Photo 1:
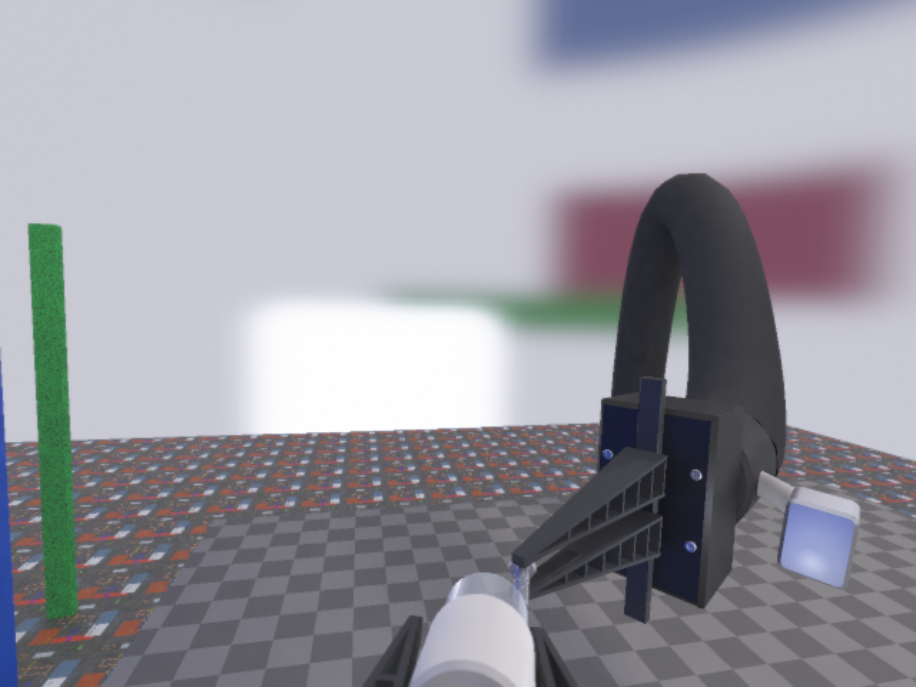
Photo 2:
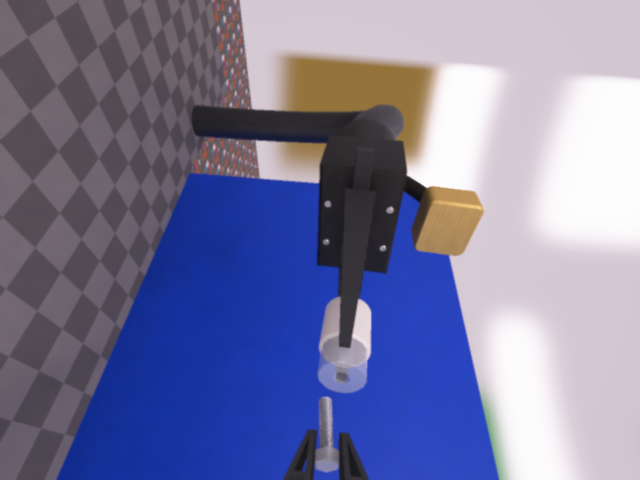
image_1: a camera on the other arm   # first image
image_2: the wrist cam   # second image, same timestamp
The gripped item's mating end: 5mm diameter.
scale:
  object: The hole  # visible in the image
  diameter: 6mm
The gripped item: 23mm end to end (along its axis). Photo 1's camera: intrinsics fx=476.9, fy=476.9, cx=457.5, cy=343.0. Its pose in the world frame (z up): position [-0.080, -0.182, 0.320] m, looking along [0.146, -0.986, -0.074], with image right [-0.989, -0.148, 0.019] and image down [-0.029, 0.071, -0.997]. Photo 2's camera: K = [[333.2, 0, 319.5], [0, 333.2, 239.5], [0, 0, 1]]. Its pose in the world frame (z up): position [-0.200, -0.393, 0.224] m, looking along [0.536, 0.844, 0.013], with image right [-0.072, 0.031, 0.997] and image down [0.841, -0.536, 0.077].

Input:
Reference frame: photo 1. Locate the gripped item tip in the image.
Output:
(520, 606)
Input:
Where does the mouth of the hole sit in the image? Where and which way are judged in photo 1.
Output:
(486, 613)
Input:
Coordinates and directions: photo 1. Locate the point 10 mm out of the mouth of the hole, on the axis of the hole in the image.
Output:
(489, 595)
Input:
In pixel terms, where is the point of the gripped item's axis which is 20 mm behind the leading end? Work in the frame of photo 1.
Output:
(522, 568)
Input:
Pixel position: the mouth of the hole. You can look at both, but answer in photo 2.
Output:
(341, 378)
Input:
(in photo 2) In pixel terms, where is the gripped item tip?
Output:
(325, 400)
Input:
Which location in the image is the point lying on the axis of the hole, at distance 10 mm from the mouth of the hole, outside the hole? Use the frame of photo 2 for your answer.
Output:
(339, 399)
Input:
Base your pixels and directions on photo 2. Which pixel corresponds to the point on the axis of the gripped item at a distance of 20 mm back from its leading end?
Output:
(326, 456)
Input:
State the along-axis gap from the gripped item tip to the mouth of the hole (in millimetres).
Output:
17.1 mm
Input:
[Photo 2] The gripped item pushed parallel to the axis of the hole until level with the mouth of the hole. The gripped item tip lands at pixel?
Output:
(330, 363)
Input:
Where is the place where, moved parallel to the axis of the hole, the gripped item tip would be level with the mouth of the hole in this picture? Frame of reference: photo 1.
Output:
(519, 640)
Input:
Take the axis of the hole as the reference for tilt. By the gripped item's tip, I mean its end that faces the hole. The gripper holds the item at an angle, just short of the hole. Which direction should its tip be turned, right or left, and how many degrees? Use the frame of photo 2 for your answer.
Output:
Right, 9 degrees
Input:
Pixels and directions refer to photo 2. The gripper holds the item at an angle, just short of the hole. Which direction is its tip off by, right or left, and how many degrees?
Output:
Left, 9 degrees
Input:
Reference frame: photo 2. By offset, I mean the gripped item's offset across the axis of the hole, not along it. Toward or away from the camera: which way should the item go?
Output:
Away from the camera
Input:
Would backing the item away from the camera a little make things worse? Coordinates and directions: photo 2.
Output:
No
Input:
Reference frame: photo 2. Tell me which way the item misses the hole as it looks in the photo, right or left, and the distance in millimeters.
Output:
Left, 5.6 millimeters
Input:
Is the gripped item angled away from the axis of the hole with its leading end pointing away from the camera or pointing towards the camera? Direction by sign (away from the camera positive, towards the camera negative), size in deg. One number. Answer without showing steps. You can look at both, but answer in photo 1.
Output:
9
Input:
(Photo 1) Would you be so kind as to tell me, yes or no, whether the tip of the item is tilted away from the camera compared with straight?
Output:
Yes
